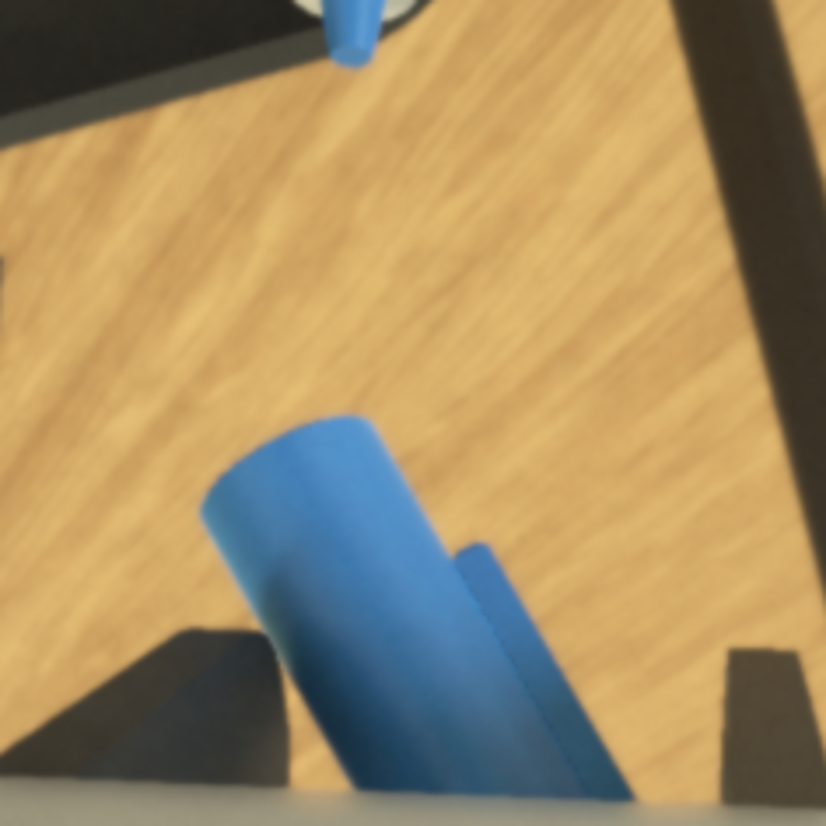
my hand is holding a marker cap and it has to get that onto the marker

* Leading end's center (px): [286, 470]
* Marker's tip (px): [351, 57]
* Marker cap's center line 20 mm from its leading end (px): [437, 734]
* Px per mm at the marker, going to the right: 15.2
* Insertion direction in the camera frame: [0.00, -0.99, 0.17]
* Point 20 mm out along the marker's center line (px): [344, 342]
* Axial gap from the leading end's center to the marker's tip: 28 mm
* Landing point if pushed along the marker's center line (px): [297, 63]

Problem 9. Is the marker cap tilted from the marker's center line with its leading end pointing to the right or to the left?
Left

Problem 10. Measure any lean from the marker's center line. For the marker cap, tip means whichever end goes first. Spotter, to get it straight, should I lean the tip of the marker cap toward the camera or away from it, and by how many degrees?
Toward the camera, 5°

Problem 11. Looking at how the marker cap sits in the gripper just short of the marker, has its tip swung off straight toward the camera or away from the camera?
Its tip has swung 5° away from the camera.

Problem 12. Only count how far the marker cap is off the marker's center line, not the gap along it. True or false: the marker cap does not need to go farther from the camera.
True

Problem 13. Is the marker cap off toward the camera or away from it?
away
